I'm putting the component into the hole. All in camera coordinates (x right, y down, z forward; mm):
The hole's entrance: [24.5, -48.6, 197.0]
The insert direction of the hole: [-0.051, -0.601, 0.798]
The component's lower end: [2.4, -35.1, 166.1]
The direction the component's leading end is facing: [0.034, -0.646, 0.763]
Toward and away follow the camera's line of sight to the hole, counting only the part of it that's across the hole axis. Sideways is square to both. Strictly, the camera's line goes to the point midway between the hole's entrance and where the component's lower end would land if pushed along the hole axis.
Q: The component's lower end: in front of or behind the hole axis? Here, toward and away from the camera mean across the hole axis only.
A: In front
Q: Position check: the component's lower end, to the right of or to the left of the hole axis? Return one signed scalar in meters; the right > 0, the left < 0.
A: -0.0207
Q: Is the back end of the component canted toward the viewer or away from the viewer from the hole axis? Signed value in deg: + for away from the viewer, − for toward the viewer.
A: 2
